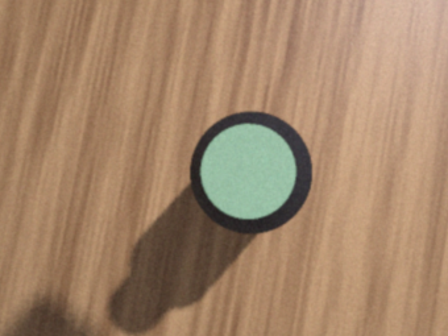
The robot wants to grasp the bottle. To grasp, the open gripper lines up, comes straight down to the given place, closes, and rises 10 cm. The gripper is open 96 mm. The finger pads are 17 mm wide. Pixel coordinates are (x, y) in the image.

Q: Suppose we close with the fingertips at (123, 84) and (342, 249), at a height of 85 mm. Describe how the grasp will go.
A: It's held firmly, and lifts cleanly.
